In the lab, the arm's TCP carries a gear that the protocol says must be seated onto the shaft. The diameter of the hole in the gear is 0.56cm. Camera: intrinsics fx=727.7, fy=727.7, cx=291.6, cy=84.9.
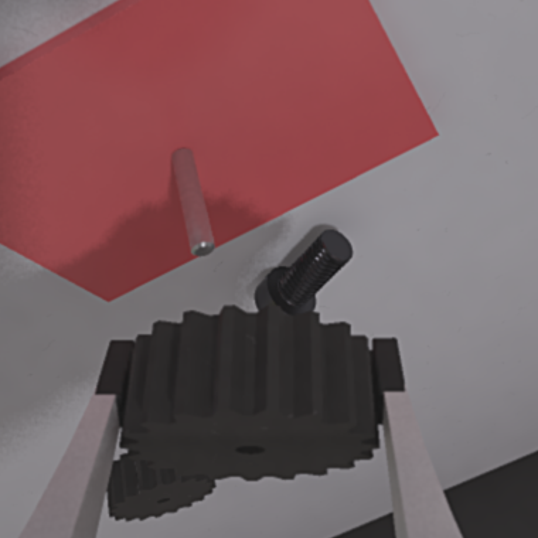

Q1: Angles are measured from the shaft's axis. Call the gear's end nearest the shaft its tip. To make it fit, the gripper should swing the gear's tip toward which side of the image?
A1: Left
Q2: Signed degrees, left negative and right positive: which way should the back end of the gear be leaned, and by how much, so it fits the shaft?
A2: +15.3°
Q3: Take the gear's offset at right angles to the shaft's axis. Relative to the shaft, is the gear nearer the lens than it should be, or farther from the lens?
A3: Farther
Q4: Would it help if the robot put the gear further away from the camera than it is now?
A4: No
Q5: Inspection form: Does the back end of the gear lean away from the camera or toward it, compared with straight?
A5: The back end leans 1.8° away from the camera.
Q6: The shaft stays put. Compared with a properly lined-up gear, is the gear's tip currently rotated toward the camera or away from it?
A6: The tip is rotated 1.8° toward the camera.
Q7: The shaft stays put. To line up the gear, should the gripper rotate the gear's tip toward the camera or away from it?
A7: Rotate the tip 1.8° away from the camera.
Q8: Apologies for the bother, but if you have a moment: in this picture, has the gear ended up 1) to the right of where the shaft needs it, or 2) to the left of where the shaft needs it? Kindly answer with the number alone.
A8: 1
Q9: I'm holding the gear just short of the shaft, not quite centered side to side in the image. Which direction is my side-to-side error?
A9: Rightward.
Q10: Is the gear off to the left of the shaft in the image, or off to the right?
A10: It's off to the right.
